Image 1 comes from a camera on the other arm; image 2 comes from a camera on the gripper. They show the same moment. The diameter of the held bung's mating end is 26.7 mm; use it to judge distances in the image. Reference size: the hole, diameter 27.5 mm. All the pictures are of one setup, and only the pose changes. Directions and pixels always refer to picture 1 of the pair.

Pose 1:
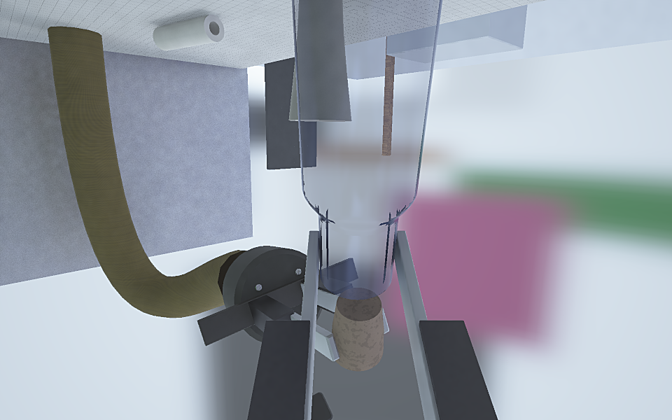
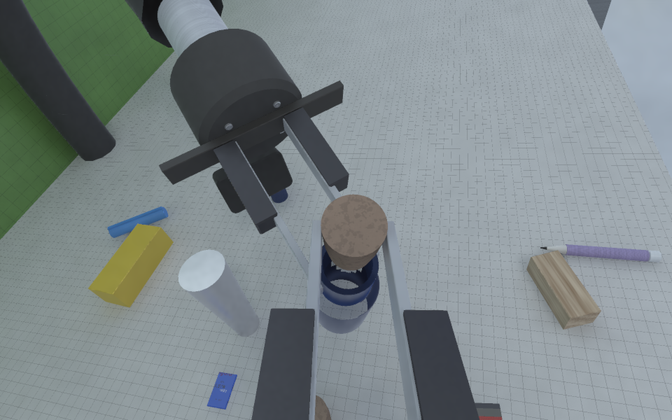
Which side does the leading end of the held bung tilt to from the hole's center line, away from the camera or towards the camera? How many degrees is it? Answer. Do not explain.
0°
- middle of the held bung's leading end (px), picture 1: x=359, y=303
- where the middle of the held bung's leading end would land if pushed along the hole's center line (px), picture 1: x=360, y=276
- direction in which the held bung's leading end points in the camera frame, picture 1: [0.00, -0.84, -0.54]

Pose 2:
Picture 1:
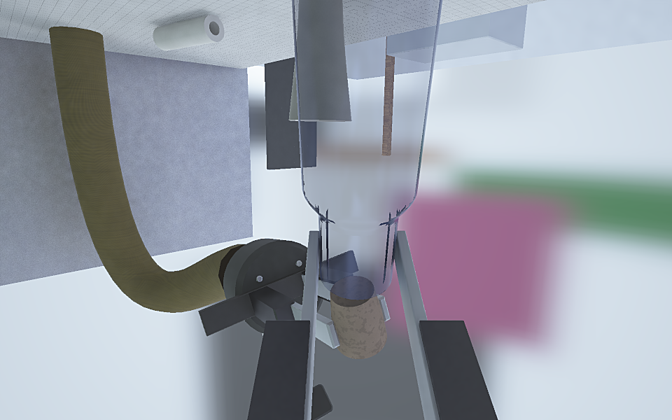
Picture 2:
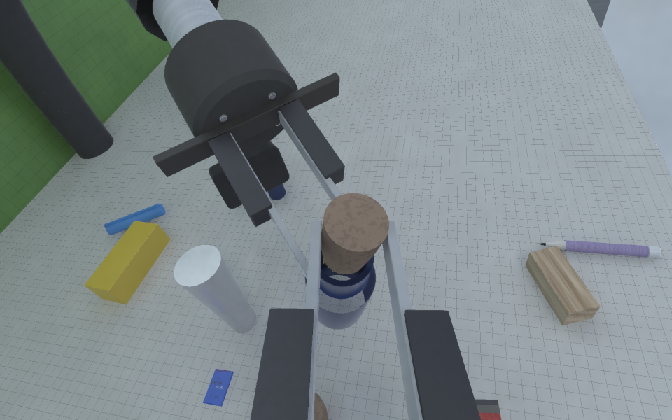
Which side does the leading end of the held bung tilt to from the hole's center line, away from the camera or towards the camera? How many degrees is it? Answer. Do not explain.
away, 2°
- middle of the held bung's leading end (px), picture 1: x=351, y=290
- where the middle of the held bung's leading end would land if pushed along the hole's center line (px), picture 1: x=352, y=269
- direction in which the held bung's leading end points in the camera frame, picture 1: [-0.16, -0.85, -0.50]
